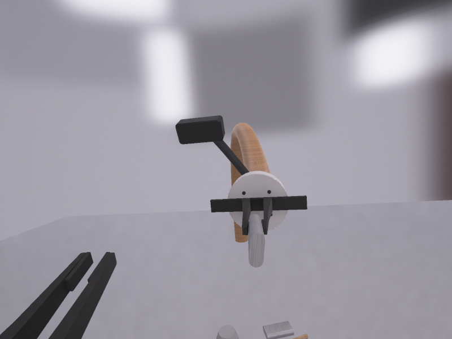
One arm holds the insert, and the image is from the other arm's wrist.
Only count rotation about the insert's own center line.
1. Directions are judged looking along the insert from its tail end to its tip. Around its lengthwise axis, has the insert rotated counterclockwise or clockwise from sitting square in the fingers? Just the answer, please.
counterclockwise
